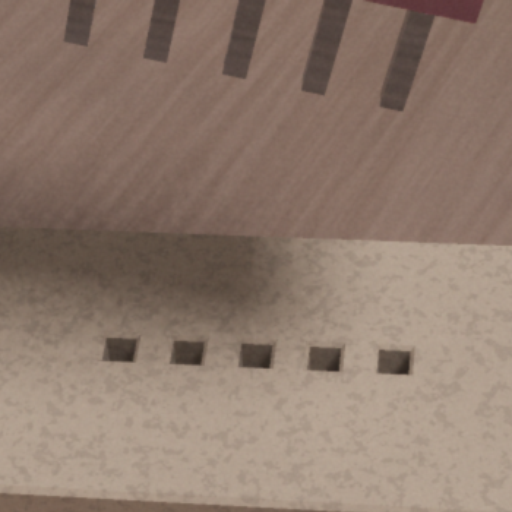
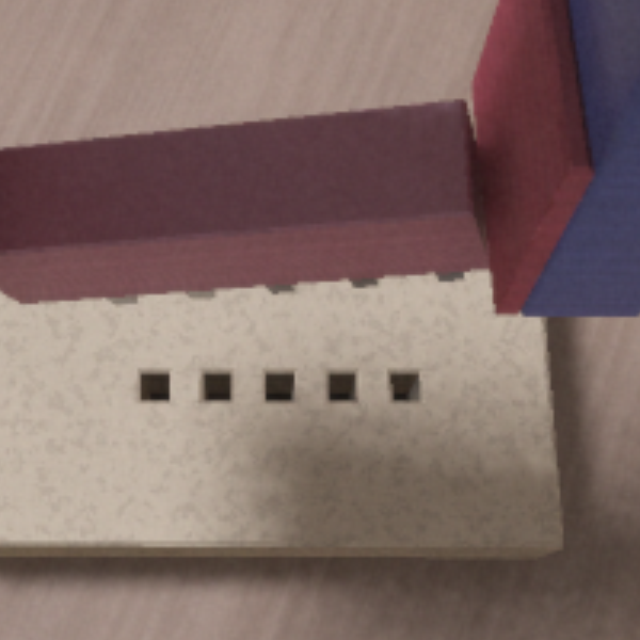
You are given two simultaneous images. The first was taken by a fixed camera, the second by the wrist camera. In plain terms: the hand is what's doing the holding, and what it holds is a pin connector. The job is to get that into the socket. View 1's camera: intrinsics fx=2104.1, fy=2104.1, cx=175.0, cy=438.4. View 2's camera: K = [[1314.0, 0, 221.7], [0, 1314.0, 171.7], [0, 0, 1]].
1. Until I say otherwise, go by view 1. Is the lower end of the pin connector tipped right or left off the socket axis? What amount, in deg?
13° left

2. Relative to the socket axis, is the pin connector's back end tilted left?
no

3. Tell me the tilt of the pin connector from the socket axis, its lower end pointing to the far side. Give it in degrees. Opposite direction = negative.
1

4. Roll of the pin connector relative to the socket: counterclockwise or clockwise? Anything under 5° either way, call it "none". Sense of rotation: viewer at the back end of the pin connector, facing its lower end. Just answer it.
none

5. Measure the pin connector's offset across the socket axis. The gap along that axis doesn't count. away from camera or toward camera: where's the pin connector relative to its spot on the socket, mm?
toward camera, 1 mm

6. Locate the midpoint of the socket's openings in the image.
(255, 353)

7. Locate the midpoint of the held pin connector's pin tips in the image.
(235, 69)

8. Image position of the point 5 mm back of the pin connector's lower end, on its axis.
(244, 30)

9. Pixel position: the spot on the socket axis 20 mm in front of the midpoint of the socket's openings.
(247, 230)

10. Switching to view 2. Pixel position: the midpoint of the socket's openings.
(280, 386)

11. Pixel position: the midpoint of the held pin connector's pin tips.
(283, 281)

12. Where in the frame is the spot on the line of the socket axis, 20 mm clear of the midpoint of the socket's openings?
(281, 351)

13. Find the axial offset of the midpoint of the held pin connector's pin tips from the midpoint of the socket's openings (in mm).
44

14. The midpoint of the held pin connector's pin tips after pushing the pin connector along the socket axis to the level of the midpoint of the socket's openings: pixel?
(280, 374)

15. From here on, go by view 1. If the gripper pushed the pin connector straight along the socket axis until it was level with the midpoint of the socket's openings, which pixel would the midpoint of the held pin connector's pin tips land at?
(253, 362)
